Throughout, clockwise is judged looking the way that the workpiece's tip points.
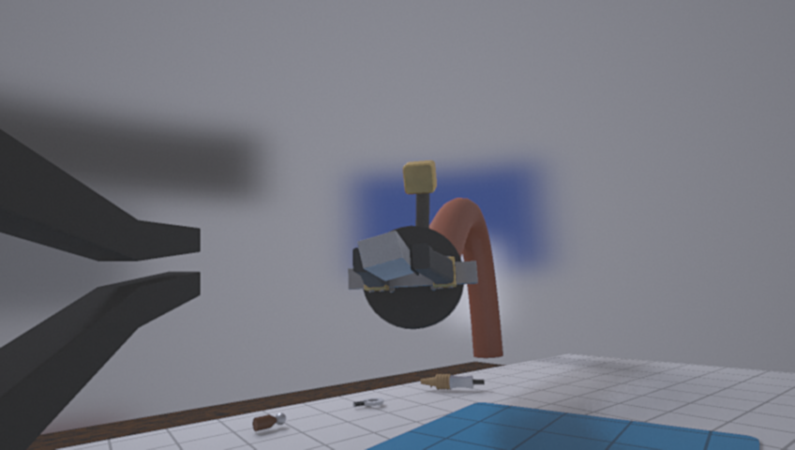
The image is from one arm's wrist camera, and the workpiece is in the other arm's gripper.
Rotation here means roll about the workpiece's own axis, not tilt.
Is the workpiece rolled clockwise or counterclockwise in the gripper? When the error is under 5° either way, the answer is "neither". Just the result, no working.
clockwise
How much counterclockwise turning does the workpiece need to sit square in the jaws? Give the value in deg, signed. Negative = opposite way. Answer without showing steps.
12.6
